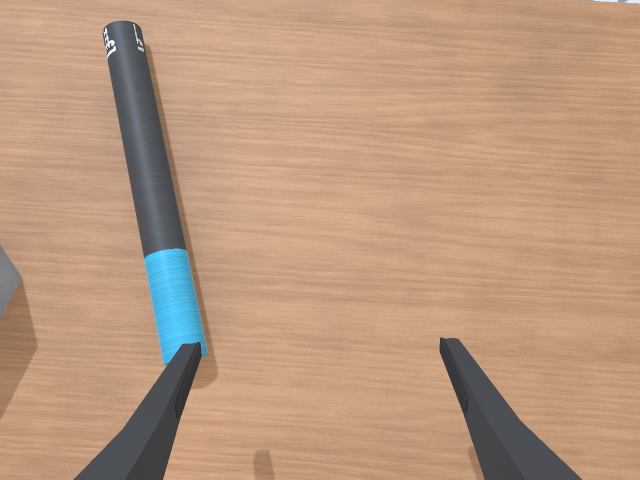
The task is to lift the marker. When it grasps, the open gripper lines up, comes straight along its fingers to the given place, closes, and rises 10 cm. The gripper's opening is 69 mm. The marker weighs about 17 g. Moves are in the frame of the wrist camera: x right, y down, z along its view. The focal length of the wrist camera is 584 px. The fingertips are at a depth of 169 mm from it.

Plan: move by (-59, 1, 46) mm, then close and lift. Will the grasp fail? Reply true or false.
false

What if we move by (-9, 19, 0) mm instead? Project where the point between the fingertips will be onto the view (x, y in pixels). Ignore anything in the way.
(290, 412)
